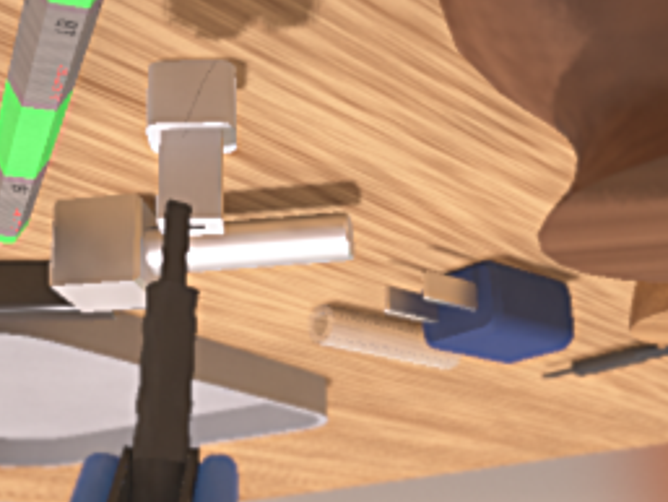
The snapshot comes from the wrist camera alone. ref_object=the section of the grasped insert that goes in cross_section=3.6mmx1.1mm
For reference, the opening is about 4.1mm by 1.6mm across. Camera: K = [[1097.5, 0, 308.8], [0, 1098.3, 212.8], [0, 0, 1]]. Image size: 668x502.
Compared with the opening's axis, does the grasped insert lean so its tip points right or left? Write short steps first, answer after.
Tip at [178, 202]
30 mm back along its center line: [164, 408]
If it were straight, that would be at [174, 416]
The difference has a component of 10.6 px left
At about 7.81 px/mm, that's 10.6 / 7.81 = 1.4 mm
Its tail end leans asin(1.4 / 30) = 3° that way, so its tip points right
Final answer: Right
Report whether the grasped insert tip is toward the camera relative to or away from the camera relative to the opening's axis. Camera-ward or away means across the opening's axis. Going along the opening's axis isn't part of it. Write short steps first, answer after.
Tip at [178, 202], opening at [191, 226]
Gap along the axis ≈ 0.3 mm
Pushed straight in, it lands at [178, 201]
Its miss has a component of 25.6 px toward the camera
Scale that way ≈ 2.52 px/mm
Offset = 25.6 / 2.52 = 10.2 mm
Final answer: Toward
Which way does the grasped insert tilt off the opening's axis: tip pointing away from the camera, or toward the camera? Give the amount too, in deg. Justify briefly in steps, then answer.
If it were straight, the grasped insert would be seen about 68° from end-on
It's seen about 61° from end-on
Its tail end leans 68 - 61 = 7° toward the camera, so its tip points away from the camera
Final answer: Away, 7 deg
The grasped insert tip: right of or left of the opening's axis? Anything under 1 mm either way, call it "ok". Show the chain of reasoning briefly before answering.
Tip at [178, 202], opening at [191, 226]
Gap along the axis ≈ 0.3 mm
Pushed straight in, it lands at [178, 201]
Its miss has a component of 12.7 px left
Scale that way ≈ 6.94 px/mm
Offset = 12.7 / 6.94 = 1.8 mm
Final answer: Left
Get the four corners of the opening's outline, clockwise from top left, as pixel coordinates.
[176, 225], [204, 224], [205, 228], [177, 229]
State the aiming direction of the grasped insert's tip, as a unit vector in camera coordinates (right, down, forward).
[0.00, -0.87, 0.48]
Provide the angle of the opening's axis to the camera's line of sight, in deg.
69 deg
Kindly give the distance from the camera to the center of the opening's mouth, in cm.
16.5 cm
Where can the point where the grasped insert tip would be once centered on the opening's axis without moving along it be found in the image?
[191, 228]
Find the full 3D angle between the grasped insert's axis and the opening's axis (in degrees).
8 deg
